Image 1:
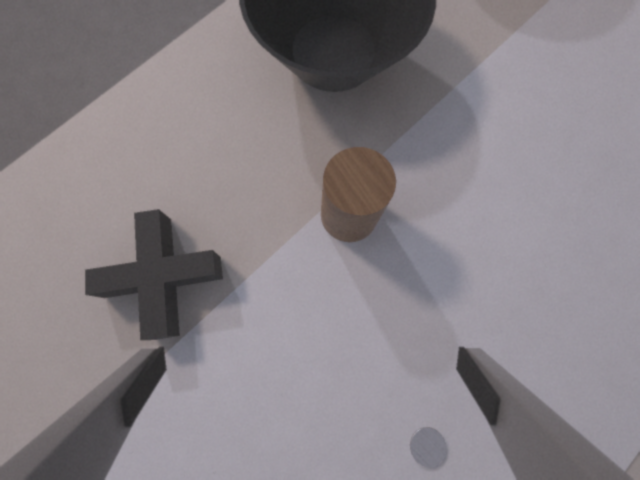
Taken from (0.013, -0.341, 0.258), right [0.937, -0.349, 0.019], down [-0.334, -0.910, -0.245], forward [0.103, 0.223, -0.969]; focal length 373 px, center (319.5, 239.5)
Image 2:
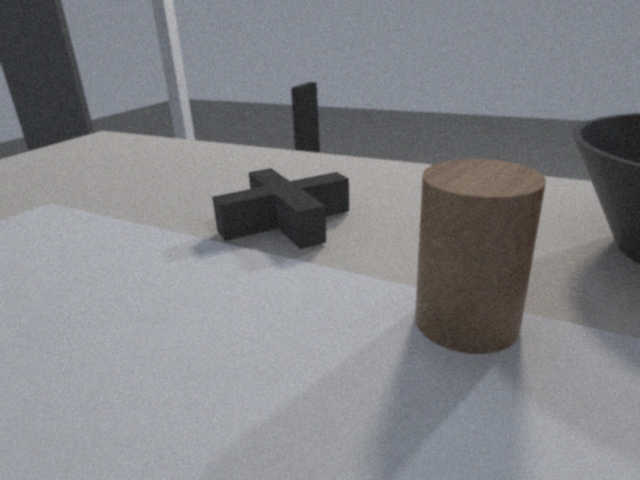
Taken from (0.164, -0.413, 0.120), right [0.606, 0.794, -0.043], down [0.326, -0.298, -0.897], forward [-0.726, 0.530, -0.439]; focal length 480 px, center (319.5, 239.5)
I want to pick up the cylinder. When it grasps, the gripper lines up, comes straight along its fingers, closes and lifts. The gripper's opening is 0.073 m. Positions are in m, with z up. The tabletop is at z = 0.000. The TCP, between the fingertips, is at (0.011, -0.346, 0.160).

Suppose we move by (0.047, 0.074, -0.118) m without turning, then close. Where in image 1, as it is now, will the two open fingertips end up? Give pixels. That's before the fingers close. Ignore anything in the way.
(283, 199) and (402, 200)

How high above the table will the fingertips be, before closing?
0.043 m

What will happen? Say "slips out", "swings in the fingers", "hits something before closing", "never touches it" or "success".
success

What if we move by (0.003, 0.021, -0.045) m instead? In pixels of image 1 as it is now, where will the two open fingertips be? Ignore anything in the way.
(204, 294) and (396, 294)

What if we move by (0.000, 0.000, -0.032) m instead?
(202, 351) and (421, 351)

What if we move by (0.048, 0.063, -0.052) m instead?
(282, 168) and (448, 170)

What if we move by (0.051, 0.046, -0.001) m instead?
(296, 138) and (543, 141)

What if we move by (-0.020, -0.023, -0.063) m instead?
(192, 424) and (377, 423)

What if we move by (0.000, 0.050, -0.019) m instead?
(148, 203) and (370, 205)
